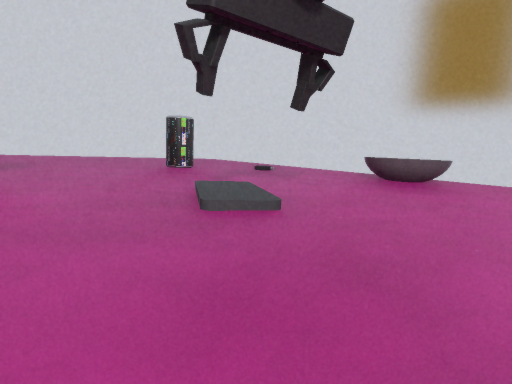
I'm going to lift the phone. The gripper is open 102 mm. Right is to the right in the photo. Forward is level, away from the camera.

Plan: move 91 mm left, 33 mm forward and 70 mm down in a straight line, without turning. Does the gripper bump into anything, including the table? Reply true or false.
false
